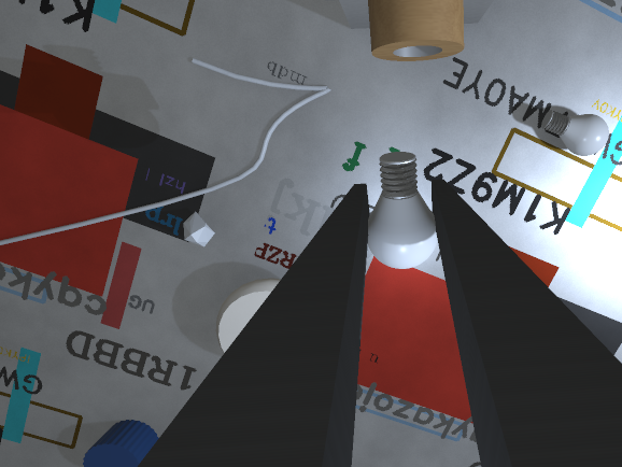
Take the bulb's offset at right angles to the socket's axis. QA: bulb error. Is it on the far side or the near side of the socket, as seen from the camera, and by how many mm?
Far side, 7.8 mm

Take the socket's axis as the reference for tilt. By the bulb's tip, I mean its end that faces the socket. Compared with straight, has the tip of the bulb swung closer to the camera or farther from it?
closer

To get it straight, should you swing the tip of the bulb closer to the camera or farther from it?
farther

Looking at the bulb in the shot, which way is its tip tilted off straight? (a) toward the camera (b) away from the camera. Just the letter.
a

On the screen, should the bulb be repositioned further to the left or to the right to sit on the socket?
It should be repositioned further to the right.

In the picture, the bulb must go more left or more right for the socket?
More right

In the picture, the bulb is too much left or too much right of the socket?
Too much left
